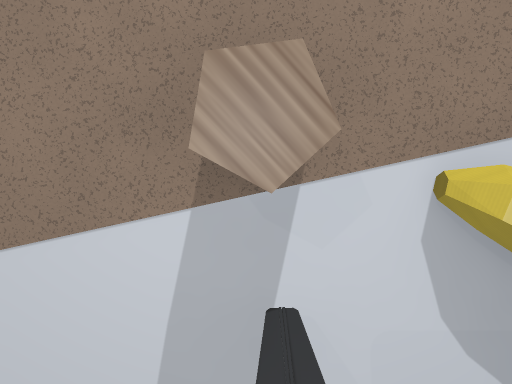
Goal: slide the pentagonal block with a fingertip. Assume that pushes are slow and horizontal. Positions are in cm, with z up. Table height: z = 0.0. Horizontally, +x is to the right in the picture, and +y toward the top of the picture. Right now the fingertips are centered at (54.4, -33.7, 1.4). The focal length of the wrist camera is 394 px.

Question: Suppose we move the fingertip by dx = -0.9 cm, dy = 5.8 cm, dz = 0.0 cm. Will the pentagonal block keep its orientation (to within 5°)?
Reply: Yes.

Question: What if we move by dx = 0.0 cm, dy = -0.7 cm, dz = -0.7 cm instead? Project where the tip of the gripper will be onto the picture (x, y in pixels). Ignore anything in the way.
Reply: (279, 321)

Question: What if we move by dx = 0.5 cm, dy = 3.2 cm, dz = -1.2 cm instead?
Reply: (295, 206)

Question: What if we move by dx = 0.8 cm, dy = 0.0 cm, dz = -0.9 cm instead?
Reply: (302, 299)
